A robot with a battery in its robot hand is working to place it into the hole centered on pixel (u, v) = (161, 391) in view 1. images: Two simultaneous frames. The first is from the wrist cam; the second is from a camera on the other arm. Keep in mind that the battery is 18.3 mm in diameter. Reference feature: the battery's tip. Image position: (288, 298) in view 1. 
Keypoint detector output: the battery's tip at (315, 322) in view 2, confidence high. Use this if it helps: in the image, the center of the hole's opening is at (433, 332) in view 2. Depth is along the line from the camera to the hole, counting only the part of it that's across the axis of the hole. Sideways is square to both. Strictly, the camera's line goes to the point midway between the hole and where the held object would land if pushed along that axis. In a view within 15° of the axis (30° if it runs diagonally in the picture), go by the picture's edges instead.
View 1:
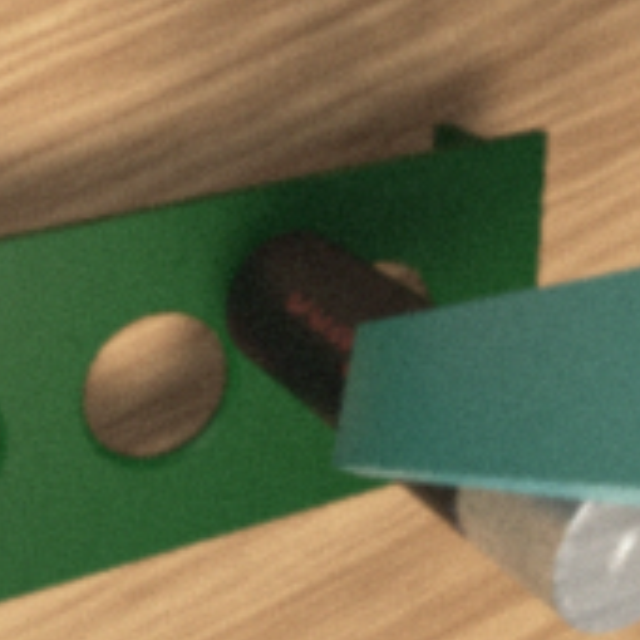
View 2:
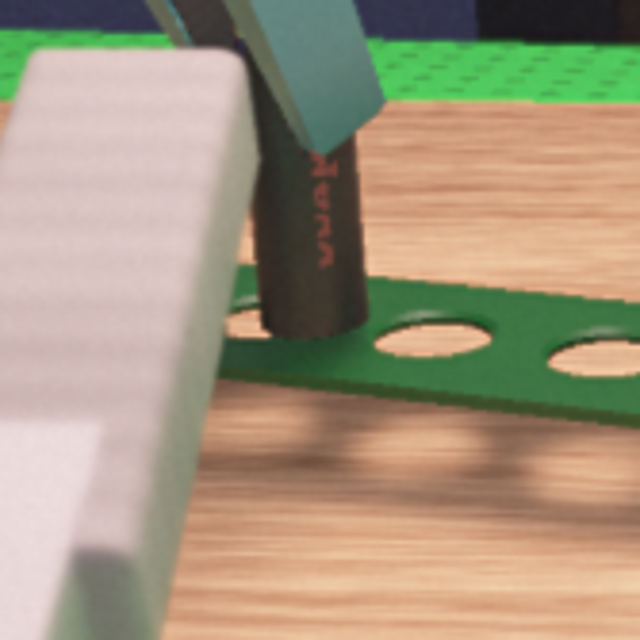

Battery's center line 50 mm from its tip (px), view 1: (534, 476)
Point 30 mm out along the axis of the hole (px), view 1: (269, 499)
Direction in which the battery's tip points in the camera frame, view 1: [-0.47, -0.43, 0.77]
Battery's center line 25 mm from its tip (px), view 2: (303, 178)
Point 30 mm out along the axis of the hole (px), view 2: (423, 162)
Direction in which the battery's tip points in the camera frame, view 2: [0.03, 0.96, 0.27]
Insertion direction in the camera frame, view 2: [0.02, 0.96, 0.29]
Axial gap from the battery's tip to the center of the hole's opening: 3.8 mm
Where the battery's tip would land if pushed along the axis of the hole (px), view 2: (317, 343)
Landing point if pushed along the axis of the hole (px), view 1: (274, 287)
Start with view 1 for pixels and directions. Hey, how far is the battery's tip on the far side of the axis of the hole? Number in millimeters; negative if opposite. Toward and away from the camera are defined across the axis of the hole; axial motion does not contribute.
2.8
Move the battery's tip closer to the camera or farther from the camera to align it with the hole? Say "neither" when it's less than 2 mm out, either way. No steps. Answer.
Closer
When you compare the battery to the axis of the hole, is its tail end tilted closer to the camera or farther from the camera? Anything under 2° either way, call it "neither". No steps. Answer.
neither
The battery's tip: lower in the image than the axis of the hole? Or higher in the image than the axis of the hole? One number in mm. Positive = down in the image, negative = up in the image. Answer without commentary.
-19.4
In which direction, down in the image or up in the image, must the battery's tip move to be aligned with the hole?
Down
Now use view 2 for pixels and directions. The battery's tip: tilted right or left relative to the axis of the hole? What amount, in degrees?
Right, 0.8°
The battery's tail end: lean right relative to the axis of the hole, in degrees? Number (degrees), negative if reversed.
-0.8
